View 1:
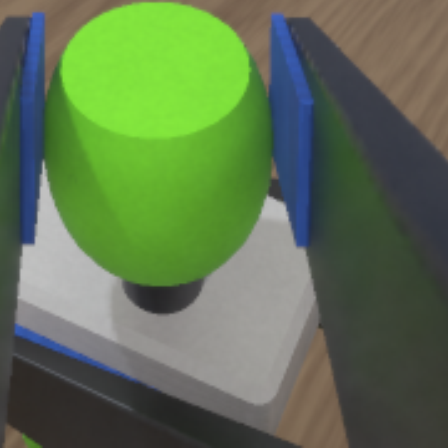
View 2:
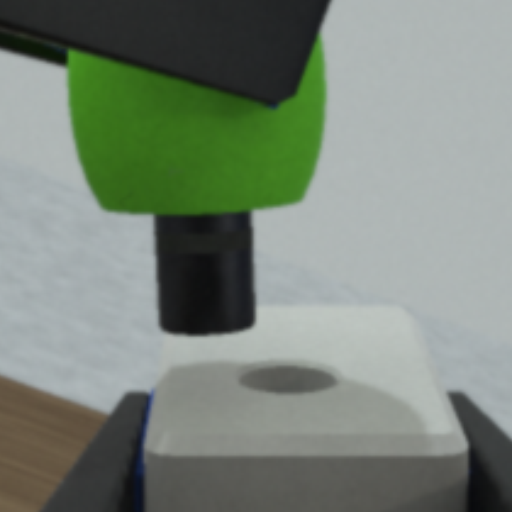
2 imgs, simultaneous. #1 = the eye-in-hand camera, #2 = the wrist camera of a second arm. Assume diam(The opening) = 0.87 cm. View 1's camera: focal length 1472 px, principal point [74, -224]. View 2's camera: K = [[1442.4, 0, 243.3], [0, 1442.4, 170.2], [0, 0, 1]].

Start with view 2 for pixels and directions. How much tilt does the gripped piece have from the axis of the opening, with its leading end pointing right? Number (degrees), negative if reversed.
2
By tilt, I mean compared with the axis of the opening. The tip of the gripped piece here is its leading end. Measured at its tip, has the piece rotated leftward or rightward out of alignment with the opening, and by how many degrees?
Rightward, 2°
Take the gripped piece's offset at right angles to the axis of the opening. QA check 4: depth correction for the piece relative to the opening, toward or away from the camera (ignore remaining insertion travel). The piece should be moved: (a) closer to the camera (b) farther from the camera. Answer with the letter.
b
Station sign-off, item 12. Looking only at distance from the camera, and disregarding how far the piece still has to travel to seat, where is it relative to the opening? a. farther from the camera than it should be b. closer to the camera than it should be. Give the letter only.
b
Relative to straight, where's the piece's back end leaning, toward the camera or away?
It's leaning away from the camera.
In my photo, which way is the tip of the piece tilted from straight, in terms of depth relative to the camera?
Toward the camera
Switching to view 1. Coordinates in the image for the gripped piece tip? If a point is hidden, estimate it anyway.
[162, 281]
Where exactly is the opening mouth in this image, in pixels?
[171, 255]
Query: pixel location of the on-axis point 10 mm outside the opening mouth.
[179, 195]
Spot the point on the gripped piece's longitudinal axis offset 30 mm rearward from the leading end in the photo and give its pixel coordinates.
[155, 74]
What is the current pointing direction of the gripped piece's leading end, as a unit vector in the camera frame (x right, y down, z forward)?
[0.06, 0.83, 0.56]
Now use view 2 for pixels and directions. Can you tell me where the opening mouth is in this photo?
[288, 375]
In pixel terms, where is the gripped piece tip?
[207, 326]
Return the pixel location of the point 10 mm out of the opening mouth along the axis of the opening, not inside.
[288, 265]
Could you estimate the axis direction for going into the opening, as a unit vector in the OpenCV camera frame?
[0.00, 0.98, 0.18]
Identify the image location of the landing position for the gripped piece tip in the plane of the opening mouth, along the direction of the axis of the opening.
[207, 381]
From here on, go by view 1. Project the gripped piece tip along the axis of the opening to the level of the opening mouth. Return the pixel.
[158, 310]
